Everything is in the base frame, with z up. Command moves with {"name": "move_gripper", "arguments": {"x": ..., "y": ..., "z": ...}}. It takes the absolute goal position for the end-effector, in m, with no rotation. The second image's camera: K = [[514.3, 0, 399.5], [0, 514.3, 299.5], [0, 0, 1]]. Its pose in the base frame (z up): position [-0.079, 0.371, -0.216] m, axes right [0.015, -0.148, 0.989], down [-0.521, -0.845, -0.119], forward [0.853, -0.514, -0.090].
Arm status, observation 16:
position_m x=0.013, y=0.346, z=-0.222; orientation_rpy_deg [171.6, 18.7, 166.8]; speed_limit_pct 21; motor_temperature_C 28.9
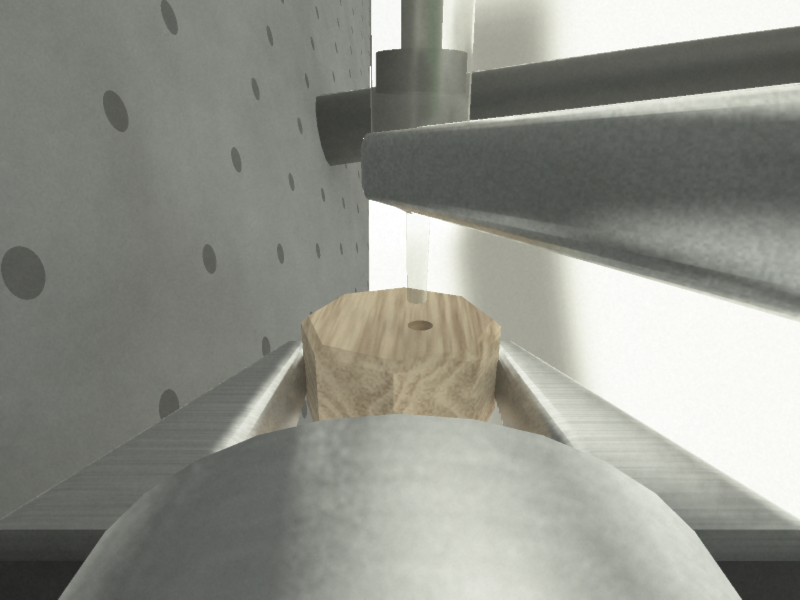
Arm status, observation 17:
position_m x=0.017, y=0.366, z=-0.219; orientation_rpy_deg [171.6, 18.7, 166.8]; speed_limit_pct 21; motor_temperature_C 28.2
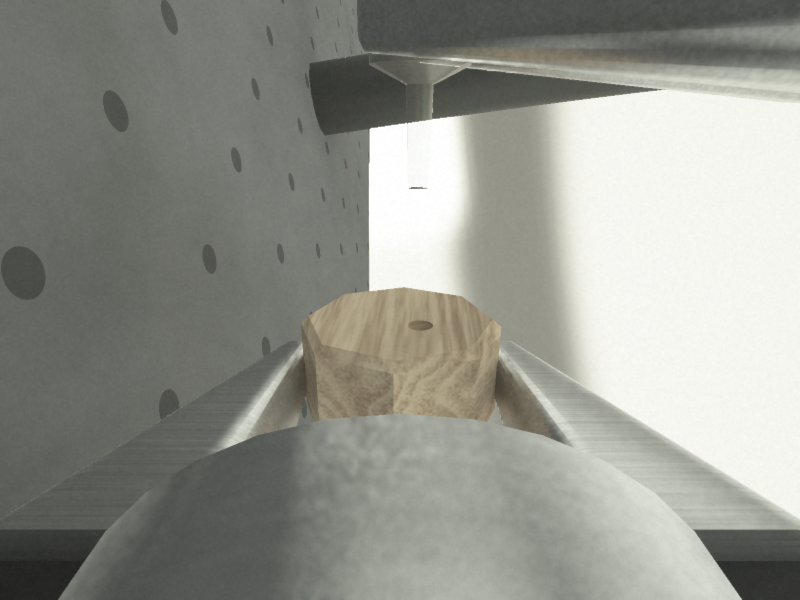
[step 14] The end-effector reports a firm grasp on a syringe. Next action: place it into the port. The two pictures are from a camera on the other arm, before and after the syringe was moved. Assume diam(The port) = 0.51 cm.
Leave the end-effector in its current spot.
{"name": "move_gripper", "arguments": {"x": 0.017, "y": 0.366, "z": -0.219}}
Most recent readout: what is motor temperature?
28.2 C
